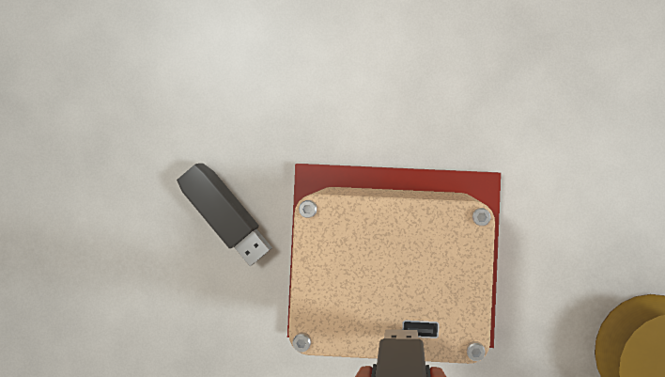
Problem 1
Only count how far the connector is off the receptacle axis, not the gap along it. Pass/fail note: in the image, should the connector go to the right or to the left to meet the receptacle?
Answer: To the right
